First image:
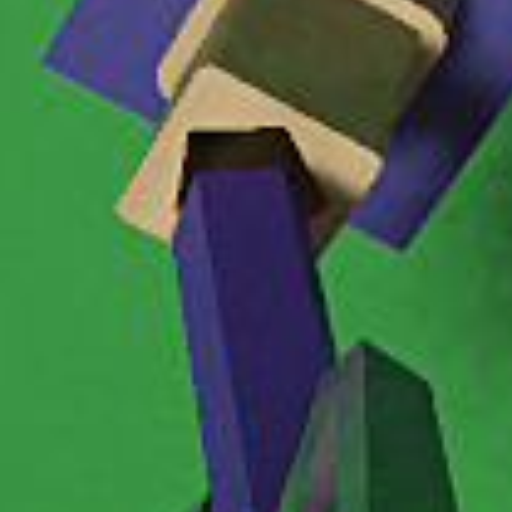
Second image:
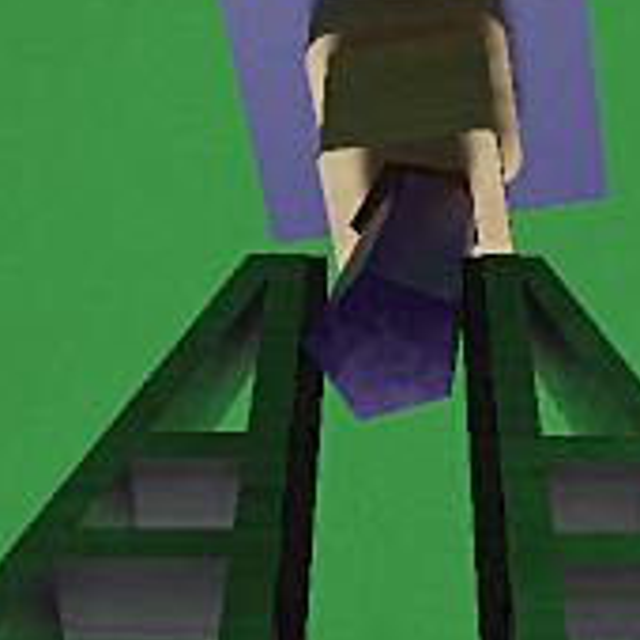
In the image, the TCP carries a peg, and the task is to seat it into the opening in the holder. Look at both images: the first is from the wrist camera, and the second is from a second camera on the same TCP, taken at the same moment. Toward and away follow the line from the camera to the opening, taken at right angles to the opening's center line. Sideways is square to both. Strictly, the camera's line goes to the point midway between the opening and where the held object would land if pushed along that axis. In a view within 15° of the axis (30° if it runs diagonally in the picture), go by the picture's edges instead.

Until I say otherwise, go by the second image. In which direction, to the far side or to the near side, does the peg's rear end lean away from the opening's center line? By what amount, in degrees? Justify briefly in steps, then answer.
Tip at (424, 229)
30 mm back along its center line: (399, 304)
If it were straight, that would be at (430, 427)
The difference has a component of 110.3 px to the near side
At about 11.02 px/mm, that's 110.3 / 11.02 = 10.0 mm
Its rear end leans asin(10.0 / 30) = 19° that way, so its tip points to the far side
Final answer: 19 degrees to the near side

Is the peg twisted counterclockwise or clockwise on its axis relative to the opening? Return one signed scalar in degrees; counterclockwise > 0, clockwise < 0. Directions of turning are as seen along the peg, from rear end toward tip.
-9

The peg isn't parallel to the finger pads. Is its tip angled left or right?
Right

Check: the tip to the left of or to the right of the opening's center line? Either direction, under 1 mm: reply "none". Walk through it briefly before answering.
Tip at (424, 229), opening at (417, 216)
Gap along the axis ≈ 3.2 mm
Pushed straight in, it lands at (424, 211)
Its miss has a component of 6.5 px right
Scale that way ≈ 10.82 px/mm
Offset = 6.5 / 10.82 = 0.6 mm
Final answer: none

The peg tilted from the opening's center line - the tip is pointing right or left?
Right

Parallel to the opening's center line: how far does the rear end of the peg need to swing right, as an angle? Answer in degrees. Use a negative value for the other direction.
4
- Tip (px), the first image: (240, 215)
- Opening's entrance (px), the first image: (248, 186)
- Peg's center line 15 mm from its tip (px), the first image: (264, 345)
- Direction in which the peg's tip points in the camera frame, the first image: [-0.30, -0.62, 0.73]
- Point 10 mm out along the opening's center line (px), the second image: (419, 273)
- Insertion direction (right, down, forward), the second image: [0.01, -0.53, 0.85]
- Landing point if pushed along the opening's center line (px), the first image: (248, 194)

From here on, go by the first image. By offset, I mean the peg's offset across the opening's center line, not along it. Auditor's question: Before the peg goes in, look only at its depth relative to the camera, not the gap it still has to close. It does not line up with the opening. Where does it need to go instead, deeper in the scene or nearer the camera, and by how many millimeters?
Nearer the camera, 0.7 mm
